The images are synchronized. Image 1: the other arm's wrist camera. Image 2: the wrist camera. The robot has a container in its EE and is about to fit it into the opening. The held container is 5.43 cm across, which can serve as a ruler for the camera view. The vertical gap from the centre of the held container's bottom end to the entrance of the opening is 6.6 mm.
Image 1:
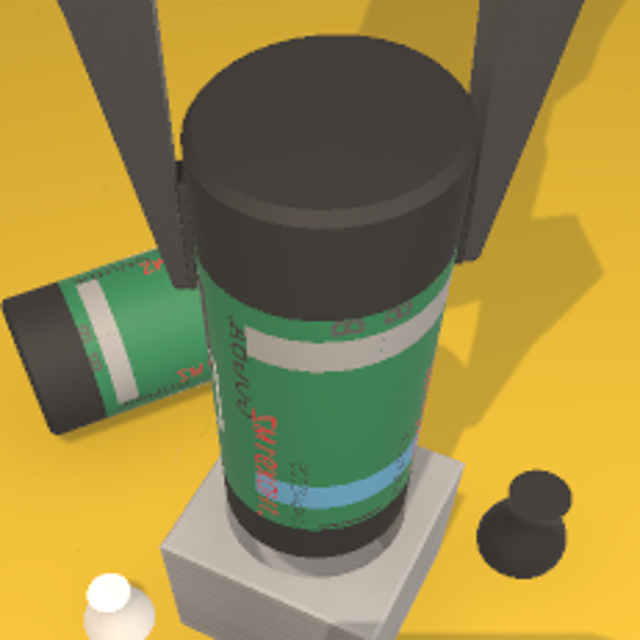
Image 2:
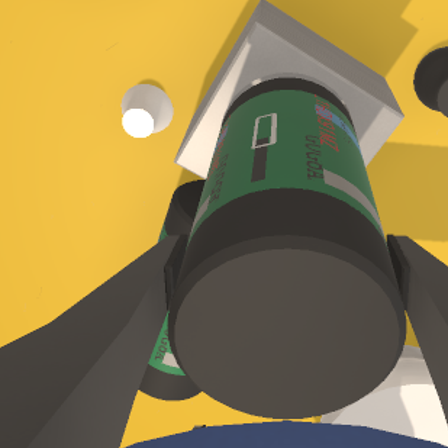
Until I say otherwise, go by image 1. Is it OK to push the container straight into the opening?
No. Shift the container 1 mm toward the camera. Then slide it straight in.
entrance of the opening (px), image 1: [315, 499]
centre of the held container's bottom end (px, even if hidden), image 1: [315, 483]
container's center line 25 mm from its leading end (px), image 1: [317, 430]
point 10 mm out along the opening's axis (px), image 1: [315, 480]
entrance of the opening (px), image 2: [287, 138]
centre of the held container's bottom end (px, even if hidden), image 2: [287, 141]
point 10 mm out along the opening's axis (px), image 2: [287, 148]
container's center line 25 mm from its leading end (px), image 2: [287, 168]
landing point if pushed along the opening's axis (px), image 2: [287, 135]
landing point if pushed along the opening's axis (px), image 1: [315, 495]
